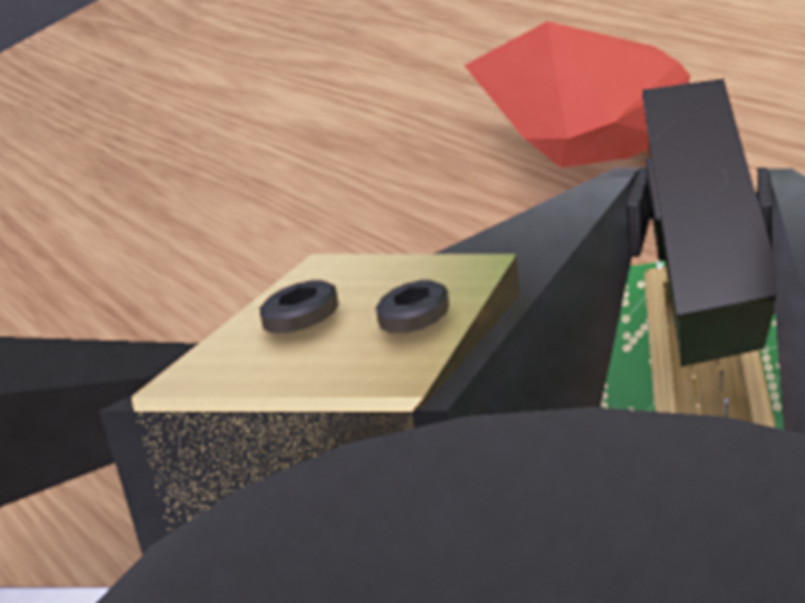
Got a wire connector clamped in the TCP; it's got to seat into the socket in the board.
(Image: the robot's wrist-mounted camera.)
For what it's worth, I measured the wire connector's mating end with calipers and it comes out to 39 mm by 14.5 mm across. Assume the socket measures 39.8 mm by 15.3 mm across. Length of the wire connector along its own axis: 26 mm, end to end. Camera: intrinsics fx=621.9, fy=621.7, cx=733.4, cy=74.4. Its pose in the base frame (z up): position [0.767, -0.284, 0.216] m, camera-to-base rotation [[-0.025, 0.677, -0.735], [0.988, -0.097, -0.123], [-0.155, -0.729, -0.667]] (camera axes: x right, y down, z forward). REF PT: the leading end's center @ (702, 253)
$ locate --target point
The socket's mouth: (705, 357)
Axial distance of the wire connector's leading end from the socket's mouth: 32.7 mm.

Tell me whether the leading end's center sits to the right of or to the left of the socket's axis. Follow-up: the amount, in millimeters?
0.2 mm left
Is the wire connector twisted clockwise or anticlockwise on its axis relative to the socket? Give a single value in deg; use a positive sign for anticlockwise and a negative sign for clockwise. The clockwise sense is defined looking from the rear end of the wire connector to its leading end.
3
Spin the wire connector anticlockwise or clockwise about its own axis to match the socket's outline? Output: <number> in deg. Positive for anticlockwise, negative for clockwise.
-3
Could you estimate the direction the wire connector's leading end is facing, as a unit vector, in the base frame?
[-0.10, -0.21, -0.97]
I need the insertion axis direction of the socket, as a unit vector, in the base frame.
[0.04, -0.17, -0.98]
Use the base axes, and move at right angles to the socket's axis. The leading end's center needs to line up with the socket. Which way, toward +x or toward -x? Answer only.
+x
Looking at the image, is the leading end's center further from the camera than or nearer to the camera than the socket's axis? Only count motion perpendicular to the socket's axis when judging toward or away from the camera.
further
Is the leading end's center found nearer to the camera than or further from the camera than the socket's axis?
further
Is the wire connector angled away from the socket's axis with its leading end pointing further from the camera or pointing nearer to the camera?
further
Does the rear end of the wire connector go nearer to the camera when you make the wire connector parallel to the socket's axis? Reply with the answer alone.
no
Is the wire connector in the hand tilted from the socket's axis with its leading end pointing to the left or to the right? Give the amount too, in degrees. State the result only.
1° left
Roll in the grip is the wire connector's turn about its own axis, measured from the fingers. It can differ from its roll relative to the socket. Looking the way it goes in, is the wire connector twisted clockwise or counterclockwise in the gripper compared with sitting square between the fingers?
It's twisted counterclockwise in the gripper.
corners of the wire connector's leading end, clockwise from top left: (650, 173), (718, 162), (764, 350), (680, 368)
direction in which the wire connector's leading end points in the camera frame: [-0.05, 0.66, 0.75]
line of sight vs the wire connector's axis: 25°
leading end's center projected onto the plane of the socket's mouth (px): (704, 336)
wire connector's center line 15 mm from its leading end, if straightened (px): (700, 204)
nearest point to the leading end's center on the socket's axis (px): (703, 275)
